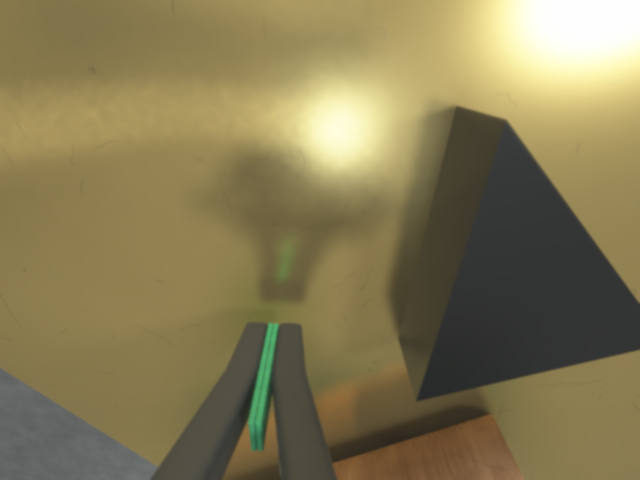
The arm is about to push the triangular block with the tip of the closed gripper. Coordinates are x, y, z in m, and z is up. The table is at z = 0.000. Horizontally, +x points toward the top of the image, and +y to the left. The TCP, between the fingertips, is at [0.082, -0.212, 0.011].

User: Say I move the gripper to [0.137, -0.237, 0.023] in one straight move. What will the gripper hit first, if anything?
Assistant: Nothing

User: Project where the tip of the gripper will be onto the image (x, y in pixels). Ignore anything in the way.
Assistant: [373, 170]

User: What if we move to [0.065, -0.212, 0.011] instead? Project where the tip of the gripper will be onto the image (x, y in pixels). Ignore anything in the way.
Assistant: [277, 373]
